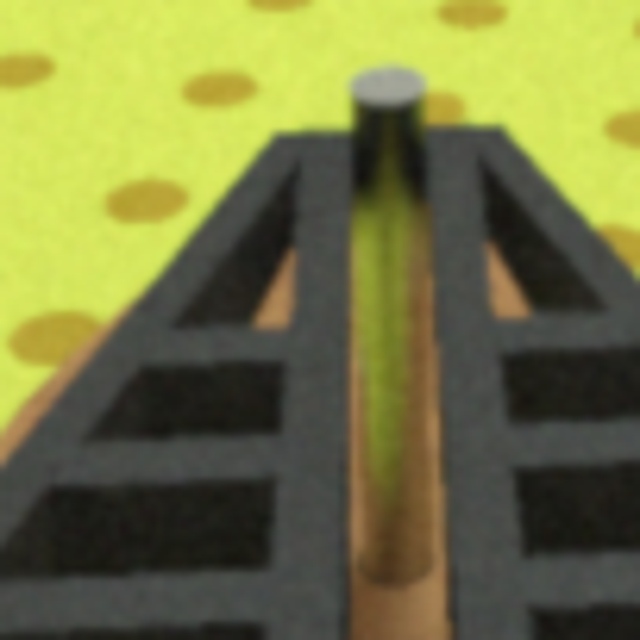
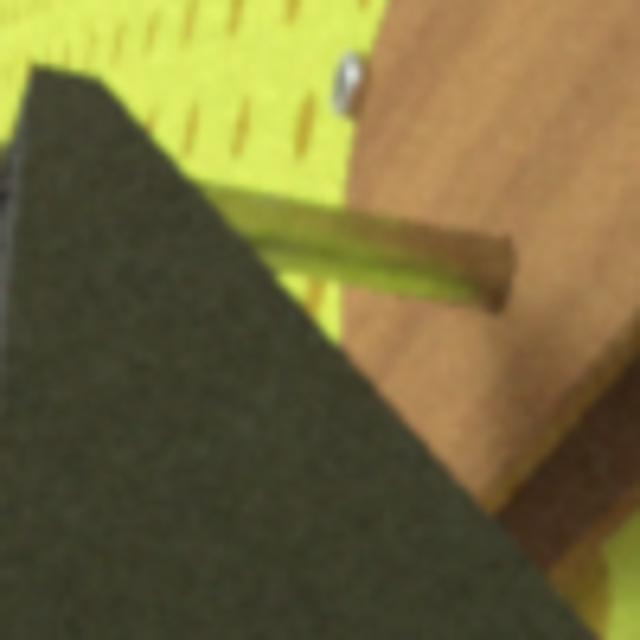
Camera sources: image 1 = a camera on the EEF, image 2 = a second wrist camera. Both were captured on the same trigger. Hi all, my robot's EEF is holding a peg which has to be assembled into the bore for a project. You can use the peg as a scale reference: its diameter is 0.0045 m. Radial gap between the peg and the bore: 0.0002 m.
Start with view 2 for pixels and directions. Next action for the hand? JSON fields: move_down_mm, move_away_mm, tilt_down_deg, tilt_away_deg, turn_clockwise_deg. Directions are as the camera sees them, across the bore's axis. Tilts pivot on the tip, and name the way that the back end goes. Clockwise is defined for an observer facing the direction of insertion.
{"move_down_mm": 0.0, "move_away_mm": 0.1, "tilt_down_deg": 0, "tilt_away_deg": 0, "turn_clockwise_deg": 0}

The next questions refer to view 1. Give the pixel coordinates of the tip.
[397, 559]

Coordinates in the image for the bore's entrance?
[396, 560]

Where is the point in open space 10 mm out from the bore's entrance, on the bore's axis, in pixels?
[393, 430]

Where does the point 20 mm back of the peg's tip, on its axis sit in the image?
[391, 292]

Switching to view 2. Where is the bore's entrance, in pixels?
[499, 275]

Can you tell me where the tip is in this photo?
[497, 275]

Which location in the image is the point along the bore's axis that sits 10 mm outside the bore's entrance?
[340, 245]

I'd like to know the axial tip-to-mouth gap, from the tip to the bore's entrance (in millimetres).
0.2

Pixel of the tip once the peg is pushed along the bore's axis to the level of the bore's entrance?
[499, 275]

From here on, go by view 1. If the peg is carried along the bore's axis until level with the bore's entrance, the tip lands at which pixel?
[397, 561]
